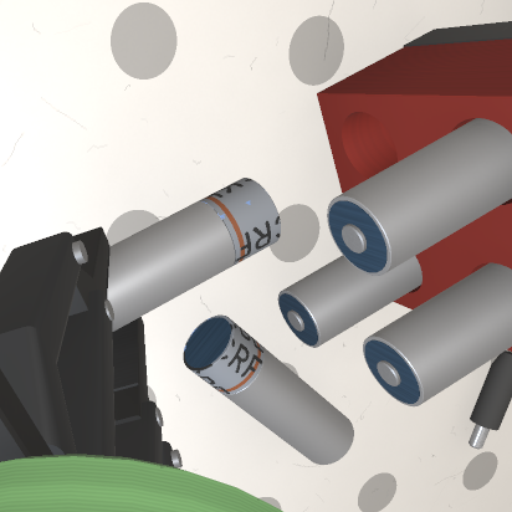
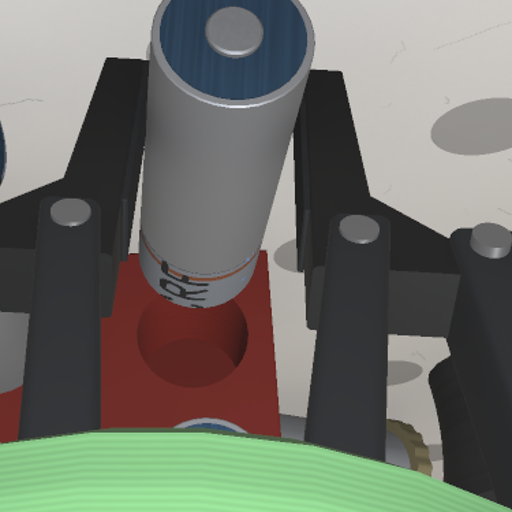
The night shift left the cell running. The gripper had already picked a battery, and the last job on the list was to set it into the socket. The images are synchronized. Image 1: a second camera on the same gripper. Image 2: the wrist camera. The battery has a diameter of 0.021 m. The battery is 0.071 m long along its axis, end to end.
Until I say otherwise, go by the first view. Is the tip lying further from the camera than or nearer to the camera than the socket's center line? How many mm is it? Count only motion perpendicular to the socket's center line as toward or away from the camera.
1 mm nearer
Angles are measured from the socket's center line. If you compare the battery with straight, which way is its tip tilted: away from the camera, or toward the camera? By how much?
Away from the camera, 3 degrees
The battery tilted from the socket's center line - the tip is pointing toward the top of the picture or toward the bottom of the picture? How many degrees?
1 degree down
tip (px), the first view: [258, 210]
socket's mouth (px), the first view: [368, 147]
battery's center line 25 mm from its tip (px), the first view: [186, 249]
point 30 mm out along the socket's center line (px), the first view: [286, 193]
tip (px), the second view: [197, 252]
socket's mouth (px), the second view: [192, 333]
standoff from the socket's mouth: 41 mm
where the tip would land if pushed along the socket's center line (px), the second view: [192, 338]
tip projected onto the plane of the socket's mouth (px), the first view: [370, 148]
